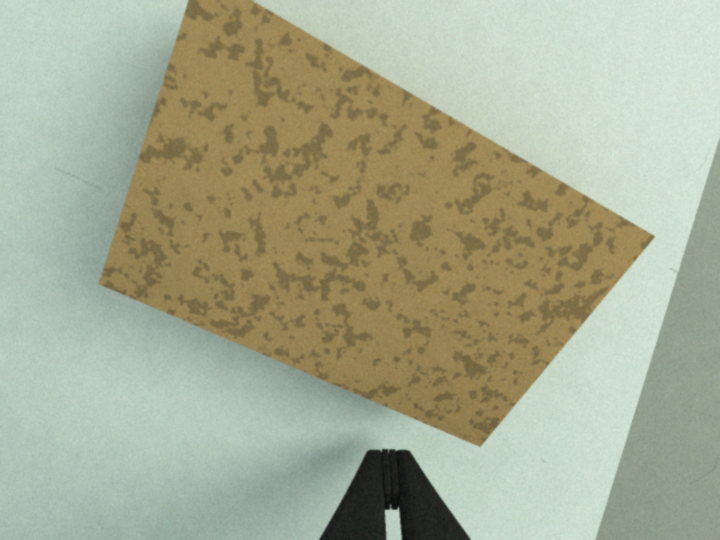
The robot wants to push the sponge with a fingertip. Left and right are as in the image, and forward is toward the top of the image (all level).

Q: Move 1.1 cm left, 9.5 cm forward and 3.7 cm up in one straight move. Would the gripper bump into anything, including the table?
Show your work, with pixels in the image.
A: Path of the gripper's tip: (388, 456) to (338, 143)
Height above the table: 1.1 cm to 4.7 cm
After 2.8 cm, a finger hits the sponge at (414, 417).
Answer: Yes
